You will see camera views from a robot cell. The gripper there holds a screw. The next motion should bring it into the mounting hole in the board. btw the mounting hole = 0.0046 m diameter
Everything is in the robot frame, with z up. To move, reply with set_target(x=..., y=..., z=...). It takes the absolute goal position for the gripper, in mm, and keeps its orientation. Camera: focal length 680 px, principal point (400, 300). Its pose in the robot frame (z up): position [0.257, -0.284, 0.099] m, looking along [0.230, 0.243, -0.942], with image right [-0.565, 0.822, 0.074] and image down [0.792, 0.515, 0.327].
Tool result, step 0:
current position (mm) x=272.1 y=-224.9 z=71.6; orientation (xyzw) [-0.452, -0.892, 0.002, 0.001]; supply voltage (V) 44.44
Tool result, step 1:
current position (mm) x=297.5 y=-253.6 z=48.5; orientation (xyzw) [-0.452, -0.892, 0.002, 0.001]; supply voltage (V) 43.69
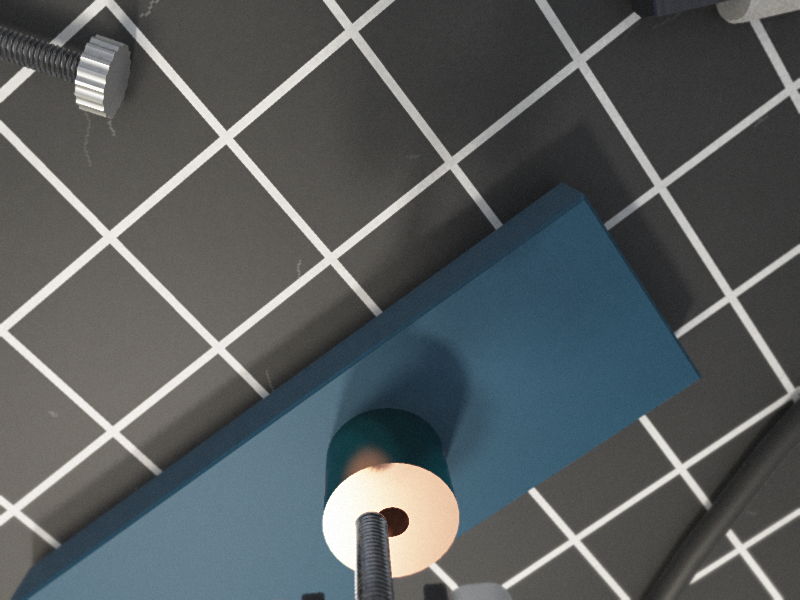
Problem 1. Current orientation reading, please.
[-0.452, -0.892, 0.002, 0.001]

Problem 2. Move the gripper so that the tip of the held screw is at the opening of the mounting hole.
set_target(x=299.6, y=-248.7, z=42.3)

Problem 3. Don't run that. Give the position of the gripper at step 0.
x=272.1 y=-224.9 z=71.6
